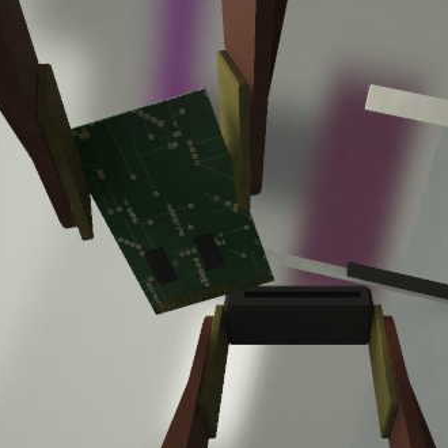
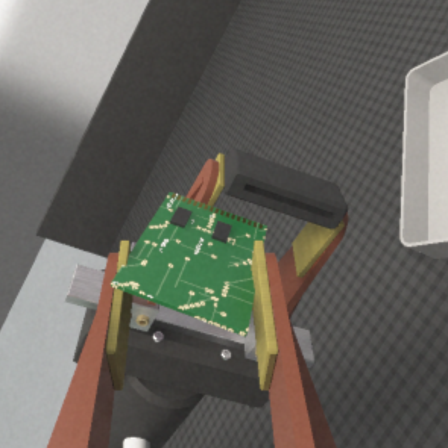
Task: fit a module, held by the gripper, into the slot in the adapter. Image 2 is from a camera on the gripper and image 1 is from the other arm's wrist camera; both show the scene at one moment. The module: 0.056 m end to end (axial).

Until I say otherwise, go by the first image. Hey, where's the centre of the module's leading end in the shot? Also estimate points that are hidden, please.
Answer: (215, 296)
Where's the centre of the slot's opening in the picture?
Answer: (302, 294)
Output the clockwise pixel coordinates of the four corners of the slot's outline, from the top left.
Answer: (244, 291), (361, 291), (362, 297), (243, 297)
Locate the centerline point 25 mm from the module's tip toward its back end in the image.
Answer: (182, 224)
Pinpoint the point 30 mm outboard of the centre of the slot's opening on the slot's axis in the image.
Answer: (303, 212)
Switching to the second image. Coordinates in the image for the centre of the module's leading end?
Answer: (217, 210)
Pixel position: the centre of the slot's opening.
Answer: (291, 202)
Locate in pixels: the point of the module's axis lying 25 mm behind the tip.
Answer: (203, 246)
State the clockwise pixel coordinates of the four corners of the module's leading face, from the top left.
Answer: (170, 191), (267, 225), (265, 229), (168, 195)
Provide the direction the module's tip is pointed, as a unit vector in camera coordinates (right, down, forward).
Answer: [0.21, -0.34, 0.92]
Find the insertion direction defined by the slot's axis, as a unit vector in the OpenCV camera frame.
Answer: [0.00, -0.49, 0.87]
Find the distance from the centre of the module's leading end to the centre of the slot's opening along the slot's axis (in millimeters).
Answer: 7
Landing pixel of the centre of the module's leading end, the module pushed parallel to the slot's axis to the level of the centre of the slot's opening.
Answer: (216, 199)
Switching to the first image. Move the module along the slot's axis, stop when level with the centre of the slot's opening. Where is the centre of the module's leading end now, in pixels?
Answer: (217, 313)
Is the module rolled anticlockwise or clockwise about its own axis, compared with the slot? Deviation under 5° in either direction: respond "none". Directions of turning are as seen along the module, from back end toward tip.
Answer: anticlockwise
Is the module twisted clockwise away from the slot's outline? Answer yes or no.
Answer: No
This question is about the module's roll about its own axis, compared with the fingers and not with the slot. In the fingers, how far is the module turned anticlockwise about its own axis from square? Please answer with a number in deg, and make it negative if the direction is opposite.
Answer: -15.2
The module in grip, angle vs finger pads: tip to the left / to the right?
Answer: right
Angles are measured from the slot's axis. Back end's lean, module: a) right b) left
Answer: b
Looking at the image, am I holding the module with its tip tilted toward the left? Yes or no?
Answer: No
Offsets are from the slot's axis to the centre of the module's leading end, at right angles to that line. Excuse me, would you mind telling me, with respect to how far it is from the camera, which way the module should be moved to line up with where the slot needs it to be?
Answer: Farther from the camera
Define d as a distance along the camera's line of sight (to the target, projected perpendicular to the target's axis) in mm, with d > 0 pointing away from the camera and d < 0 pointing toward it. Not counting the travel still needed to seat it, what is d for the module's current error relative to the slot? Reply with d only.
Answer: -6
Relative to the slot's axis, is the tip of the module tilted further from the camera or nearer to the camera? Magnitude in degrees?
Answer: 5.3° nearer
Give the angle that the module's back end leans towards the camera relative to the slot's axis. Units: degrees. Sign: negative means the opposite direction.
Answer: -5.3
